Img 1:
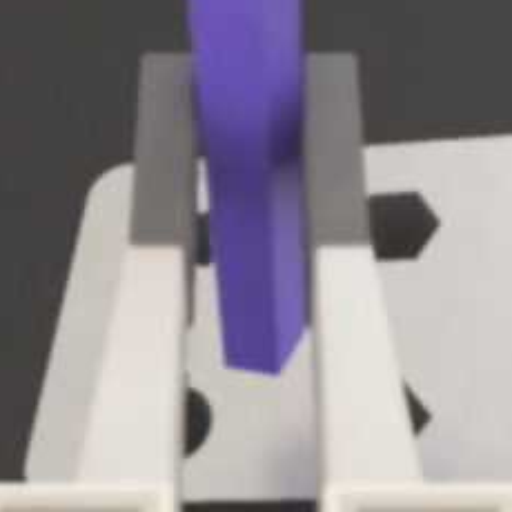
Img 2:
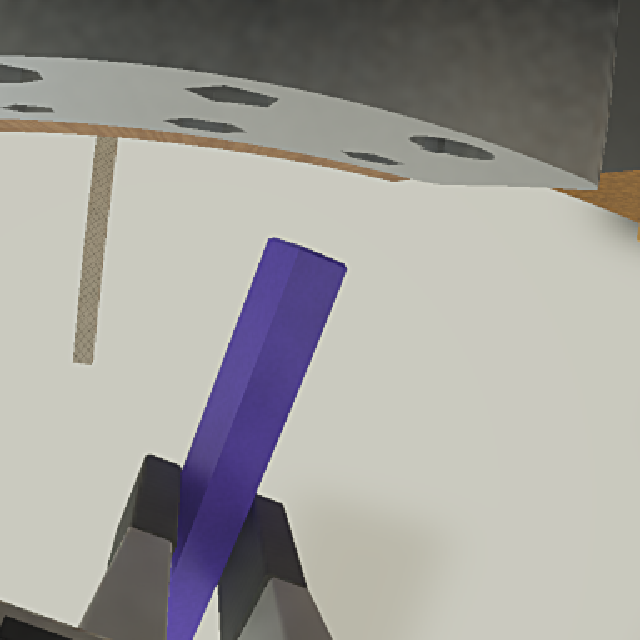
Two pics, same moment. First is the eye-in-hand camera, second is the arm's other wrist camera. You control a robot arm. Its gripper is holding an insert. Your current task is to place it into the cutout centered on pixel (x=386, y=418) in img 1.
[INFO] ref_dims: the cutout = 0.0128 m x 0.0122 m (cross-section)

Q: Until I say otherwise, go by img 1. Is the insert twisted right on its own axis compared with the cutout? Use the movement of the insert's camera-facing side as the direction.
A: yes
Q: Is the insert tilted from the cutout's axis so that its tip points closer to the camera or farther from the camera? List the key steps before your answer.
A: Tip at (259, 341)
50 mm back along its center line: (244, 101)
If it were straight, that would be at (157, 99)
The difference has a component of 27.3 px closer to the camera
At about 6.23 px/mm, that's 27.3 / 6.23 = 4.4 mm
Its back end leans asin(4.4 / 50) = 5° that way, so its tip points farther from the camera
Answer: farther
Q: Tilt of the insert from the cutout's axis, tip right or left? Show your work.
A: Tip at (259, 341)
50 mm back along its center line: (244, 101)
If it were straight, that would be at (157, 99)
The difference has a component of 80.9 px right
At about 8.85 px/mm, that's 80.9 / 8.85 = 9.1 mm
Its back end leans asin(9.1 / 50) = 10° that way, so its tip points left
Answer: left
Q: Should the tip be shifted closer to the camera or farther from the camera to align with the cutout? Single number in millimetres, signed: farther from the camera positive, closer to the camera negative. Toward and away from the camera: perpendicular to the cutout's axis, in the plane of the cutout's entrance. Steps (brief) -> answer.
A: Img 1: tip at (259, 341), cutout at (386, 418)
Img 2: tip at (311, 251), cutout at (233, 96)
Let g be the gap along the axis, d the offset away from img 1's camera, and s the offset to the right in img 1
s ≈ -12.8 mm
In img 1 it looks 14.8 mm out along the axis: 0.52 g + 0.86 d + 0.05 s = 14.8
In img 2 it looks 20.0 mm out along the axis: 0.98 g + 0.18 d + 0.05 s = 20.0
Solving: g = 20.0 mm, d = 5.9 mm
Answer: -5.9
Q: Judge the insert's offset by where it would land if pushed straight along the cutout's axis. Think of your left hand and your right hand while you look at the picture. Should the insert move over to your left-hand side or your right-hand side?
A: It should move over to the right-hand side.
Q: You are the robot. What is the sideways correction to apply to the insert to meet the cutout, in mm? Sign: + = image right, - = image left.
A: +12.8 mm
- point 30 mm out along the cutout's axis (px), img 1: (346, 298)
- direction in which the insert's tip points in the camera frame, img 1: [0.04, 0.72, 0.69]
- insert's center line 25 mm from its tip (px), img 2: (250, 410)
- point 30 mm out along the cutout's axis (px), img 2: (203, 307)
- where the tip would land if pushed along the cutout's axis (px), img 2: (333, 116)
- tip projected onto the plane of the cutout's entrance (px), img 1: (290, 415)
